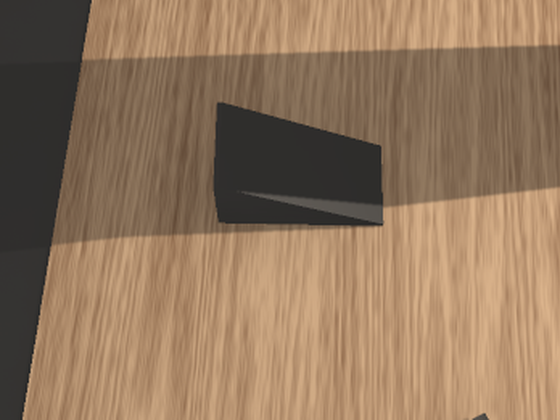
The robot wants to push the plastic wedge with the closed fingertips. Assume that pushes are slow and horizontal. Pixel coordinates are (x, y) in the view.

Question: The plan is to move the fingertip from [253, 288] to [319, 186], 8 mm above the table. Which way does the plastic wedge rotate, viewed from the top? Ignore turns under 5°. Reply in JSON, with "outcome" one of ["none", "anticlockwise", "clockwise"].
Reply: {"outcome": "anticlockwise"}
